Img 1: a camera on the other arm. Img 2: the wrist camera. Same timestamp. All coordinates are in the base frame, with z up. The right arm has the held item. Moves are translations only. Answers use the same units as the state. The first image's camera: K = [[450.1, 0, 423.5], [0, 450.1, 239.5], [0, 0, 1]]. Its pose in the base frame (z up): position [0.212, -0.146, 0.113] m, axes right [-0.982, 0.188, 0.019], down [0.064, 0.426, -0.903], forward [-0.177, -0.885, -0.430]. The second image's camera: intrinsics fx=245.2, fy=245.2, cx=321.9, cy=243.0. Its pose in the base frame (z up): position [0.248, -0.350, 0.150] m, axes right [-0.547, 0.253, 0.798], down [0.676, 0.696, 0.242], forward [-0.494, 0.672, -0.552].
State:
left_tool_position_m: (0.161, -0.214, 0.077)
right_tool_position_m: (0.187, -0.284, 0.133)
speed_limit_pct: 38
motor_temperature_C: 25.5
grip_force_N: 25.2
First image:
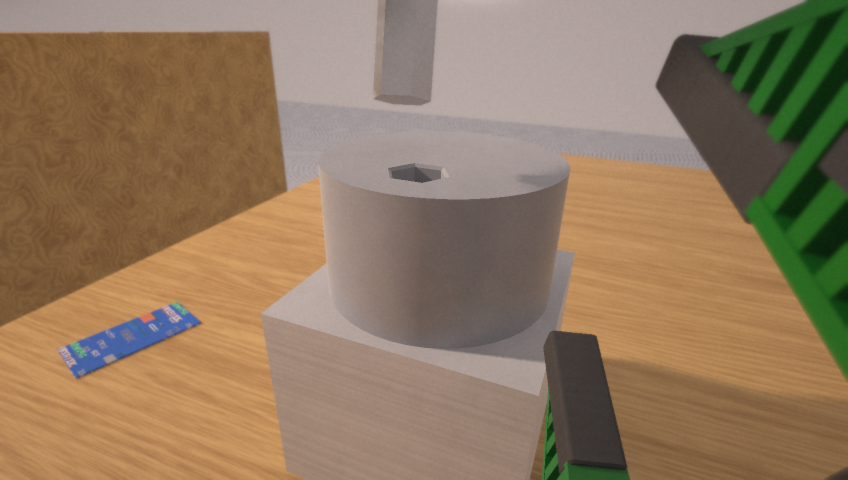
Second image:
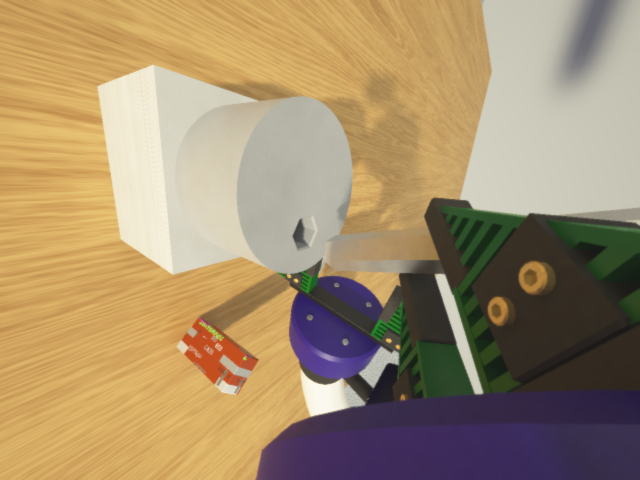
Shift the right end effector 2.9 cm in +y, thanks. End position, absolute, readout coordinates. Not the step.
(0.187, -0.255, 0.133)
